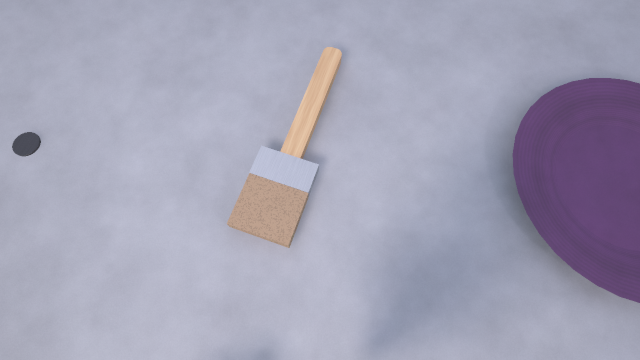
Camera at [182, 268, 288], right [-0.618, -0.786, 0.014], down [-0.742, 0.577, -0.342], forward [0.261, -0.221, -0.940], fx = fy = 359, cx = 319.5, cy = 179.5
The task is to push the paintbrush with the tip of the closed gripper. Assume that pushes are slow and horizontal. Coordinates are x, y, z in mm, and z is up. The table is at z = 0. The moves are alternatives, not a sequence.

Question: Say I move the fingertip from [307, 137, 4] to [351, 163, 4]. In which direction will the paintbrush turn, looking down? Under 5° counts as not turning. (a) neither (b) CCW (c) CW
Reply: b

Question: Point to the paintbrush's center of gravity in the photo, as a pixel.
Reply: [291, 156]

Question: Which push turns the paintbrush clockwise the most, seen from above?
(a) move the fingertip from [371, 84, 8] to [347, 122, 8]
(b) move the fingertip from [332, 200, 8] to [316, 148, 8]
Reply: (b)

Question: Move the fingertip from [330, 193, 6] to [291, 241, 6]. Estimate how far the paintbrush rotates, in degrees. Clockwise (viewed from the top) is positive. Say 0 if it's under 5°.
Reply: -11

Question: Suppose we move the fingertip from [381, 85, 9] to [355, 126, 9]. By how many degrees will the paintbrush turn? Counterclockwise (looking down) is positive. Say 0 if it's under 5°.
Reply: 0

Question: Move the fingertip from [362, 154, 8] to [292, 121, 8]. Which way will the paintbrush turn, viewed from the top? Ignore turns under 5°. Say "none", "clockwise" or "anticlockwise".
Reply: clockwise

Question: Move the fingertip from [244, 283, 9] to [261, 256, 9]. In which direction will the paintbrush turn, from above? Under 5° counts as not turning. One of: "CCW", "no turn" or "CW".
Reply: no turn

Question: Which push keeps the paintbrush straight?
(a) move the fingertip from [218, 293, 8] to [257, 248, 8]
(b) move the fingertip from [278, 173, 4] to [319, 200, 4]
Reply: (a)

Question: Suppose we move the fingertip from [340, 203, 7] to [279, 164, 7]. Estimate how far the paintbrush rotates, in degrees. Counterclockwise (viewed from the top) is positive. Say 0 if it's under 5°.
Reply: -33

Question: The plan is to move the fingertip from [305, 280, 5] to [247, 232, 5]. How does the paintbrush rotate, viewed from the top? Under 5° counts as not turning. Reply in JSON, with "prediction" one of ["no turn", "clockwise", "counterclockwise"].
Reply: {"prediction": "counterclockwise"}

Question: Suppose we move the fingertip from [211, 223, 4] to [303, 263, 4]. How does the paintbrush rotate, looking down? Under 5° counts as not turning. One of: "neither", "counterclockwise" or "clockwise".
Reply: clockwise

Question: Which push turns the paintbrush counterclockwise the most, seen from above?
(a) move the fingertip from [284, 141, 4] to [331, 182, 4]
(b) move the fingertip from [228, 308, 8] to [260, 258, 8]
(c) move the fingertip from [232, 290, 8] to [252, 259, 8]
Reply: (a)
